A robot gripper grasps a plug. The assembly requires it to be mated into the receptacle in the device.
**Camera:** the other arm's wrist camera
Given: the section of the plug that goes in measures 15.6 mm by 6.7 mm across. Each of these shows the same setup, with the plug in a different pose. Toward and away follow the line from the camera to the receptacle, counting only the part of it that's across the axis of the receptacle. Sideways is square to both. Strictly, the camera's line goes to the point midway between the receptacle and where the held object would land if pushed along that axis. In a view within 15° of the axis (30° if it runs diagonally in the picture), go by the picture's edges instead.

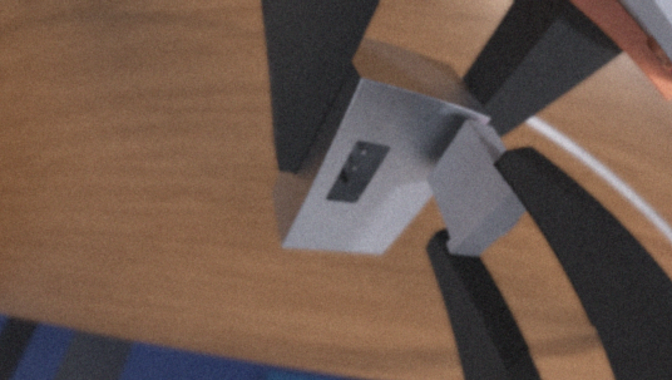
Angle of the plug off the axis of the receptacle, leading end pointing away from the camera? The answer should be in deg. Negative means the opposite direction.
0

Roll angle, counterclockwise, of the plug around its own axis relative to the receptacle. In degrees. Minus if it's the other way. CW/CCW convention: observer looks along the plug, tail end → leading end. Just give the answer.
2

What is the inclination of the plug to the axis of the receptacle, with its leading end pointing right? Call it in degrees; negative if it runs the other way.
0

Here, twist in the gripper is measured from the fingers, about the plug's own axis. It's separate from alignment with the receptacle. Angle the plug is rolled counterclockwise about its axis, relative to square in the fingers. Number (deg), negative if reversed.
0
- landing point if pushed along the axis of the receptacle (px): [454, 146]
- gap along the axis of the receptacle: 2 mm

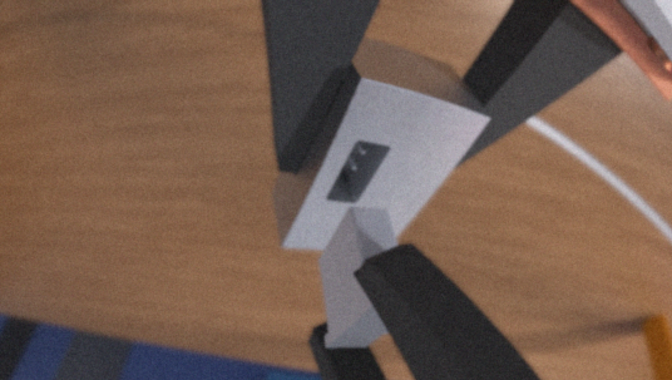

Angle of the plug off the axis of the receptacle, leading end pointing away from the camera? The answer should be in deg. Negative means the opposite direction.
-1

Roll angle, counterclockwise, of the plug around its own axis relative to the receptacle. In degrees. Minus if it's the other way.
4

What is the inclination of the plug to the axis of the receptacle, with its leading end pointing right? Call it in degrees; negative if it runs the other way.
2

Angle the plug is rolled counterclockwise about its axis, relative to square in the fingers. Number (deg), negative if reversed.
0
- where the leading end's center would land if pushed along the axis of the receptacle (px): [332, 172]
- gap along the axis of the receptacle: 13 mm

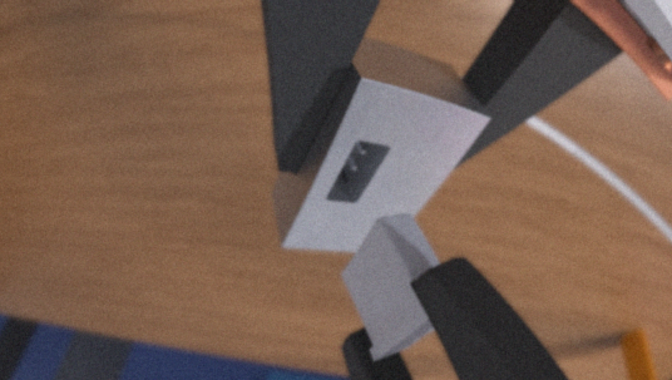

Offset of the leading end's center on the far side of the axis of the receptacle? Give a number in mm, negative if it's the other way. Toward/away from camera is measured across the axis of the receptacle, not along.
-2

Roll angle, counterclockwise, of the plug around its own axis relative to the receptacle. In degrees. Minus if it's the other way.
3

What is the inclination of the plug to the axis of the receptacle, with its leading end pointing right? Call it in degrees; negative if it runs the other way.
-13

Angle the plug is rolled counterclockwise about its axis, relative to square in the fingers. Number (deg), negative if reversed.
3
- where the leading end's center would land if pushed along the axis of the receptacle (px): [349, 170]
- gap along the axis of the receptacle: 16 mm

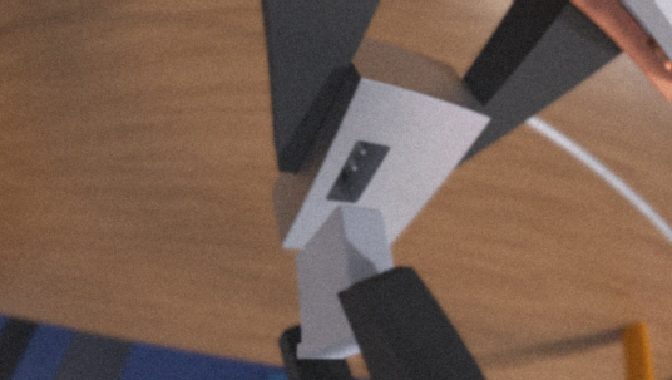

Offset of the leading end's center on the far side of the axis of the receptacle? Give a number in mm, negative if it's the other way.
-11

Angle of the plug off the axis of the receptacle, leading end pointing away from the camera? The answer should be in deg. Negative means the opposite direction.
-6

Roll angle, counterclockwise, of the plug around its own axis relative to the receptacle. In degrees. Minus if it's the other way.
0

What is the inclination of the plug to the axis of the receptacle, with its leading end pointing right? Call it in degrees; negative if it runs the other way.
6

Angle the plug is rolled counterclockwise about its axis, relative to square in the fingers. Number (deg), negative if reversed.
0
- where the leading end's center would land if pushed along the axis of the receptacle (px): [310, 144]
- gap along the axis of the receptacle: 18 mm

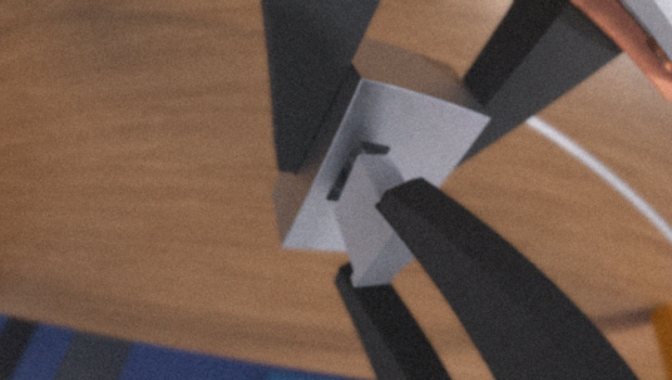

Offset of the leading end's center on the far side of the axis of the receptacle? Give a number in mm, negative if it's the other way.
0

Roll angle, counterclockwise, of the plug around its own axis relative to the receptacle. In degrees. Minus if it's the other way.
6

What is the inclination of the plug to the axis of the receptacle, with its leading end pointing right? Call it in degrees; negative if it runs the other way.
-4

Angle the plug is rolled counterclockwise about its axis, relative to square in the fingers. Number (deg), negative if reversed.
0
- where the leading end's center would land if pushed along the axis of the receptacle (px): [357, 174]
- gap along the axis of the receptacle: 2 mm

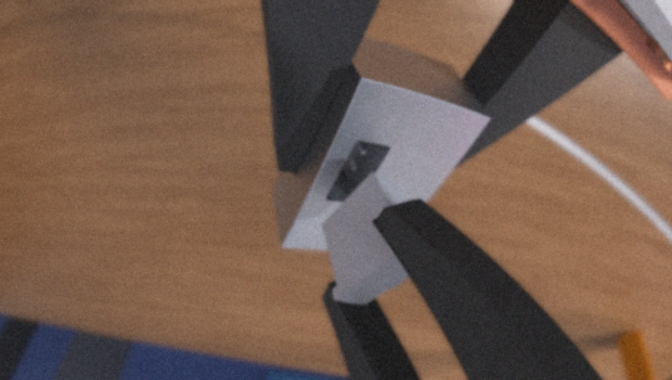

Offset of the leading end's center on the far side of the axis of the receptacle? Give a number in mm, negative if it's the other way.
2

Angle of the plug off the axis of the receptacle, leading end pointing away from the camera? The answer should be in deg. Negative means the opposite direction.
2

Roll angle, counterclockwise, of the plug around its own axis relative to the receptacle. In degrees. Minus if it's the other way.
-16

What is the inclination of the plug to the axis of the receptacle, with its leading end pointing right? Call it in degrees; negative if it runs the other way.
-2

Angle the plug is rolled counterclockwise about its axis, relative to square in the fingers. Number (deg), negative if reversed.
-16
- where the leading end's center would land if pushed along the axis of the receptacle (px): [352, 184]
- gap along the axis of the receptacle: 4 mm
